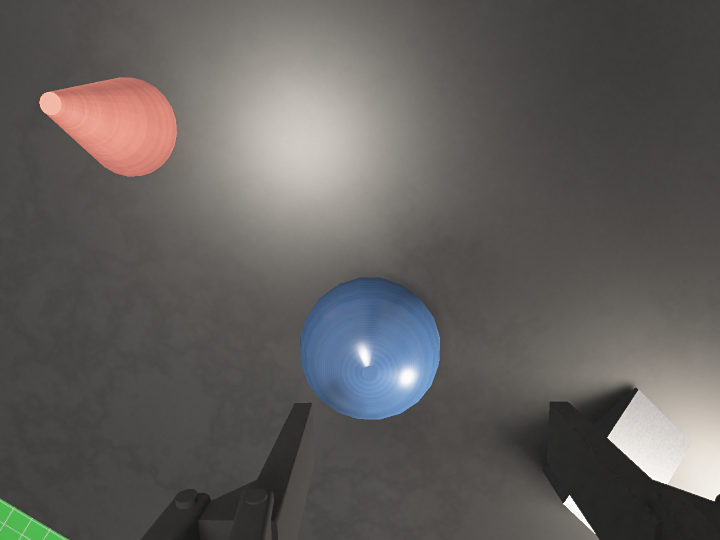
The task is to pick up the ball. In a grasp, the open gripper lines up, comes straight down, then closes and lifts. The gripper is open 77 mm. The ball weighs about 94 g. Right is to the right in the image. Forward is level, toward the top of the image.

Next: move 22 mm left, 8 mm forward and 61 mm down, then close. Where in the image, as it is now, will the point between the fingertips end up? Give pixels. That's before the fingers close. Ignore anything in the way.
(366, 348)

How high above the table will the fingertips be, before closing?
42 mm

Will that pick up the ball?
Yes

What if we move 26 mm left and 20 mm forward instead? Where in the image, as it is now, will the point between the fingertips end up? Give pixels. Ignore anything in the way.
(351, 375)

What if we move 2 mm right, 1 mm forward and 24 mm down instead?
(426, 398)

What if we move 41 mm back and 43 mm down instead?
(415, 470)

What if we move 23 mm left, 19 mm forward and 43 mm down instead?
(361, 338)
